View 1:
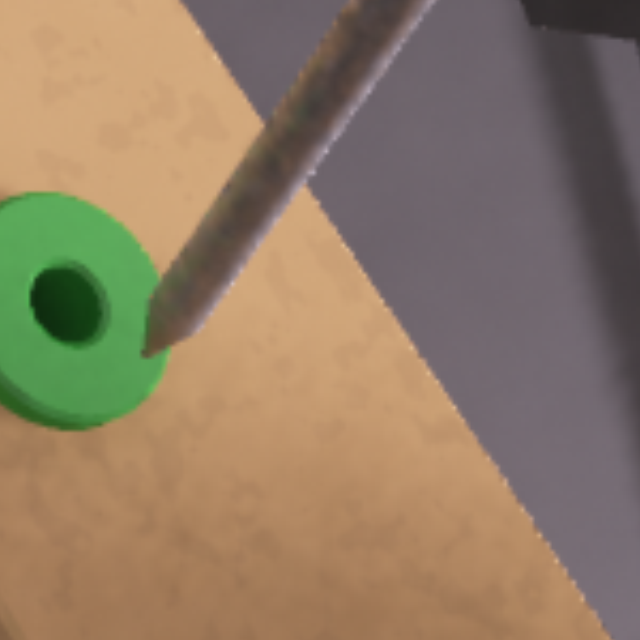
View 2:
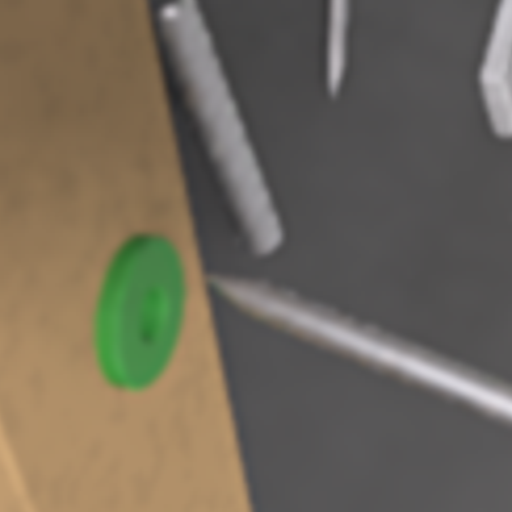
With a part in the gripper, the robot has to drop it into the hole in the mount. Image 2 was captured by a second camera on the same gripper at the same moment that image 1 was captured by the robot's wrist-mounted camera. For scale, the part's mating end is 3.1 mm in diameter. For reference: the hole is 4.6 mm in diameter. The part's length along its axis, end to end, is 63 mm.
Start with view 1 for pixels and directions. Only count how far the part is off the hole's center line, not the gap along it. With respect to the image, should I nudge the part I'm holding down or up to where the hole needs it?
up

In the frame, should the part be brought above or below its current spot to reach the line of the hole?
Above

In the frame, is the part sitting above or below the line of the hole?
Below

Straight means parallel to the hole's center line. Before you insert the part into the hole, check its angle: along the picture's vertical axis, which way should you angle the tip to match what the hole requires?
Up

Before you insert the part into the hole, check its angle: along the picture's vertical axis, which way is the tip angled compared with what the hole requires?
Down
